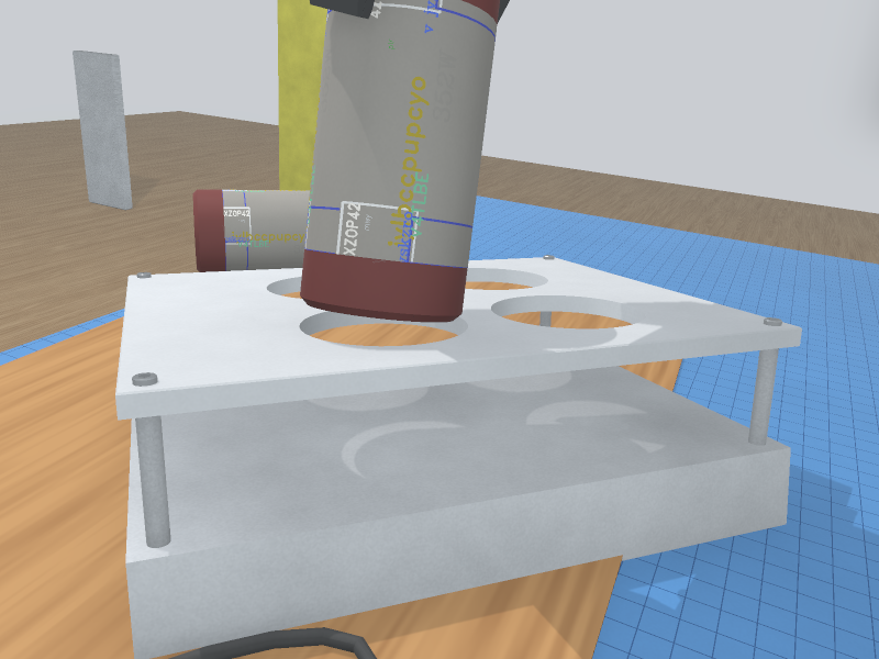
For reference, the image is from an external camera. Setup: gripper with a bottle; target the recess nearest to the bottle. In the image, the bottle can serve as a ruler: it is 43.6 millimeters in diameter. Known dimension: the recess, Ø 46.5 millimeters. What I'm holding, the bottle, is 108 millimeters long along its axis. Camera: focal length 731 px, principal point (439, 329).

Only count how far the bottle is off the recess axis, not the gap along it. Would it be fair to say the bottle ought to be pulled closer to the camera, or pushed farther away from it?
pushed
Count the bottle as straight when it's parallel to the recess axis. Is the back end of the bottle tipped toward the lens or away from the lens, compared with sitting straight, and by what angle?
Away from the lens, 8°
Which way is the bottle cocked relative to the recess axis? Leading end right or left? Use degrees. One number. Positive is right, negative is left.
-6
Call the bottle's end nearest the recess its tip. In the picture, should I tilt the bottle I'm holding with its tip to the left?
No
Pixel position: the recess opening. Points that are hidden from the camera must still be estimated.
(384, 323)
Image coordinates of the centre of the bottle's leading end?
(381, 311)
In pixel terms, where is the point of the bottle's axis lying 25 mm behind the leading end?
(391, 218)
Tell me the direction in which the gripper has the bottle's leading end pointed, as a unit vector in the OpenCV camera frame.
[-0.12, 0.99, 0.11]
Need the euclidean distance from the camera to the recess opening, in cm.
20.3 cm
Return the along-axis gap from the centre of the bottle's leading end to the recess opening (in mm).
5
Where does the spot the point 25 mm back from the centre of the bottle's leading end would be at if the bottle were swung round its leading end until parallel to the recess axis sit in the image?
(380, 218)
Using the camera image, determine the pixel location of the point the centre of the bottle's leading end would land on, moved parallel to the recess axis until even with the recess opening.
(381, 328)
